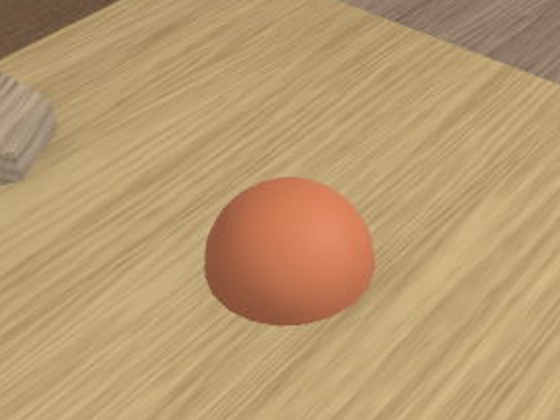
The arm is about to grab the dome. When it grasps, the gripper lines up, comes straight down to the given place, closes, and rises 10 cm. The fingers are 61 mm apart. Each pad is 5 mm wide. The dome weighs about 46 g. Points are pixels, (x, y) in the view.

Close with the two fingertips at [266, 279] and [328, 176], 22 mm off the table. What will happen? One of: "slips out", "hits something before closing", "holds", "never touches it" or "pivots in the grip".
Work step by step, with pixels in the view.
Way in: clear.
The fingers overlap it by 11 mm from their tips.
They meet a corner or a slope.
That's too steep for friction to hold.
Answer: slips out
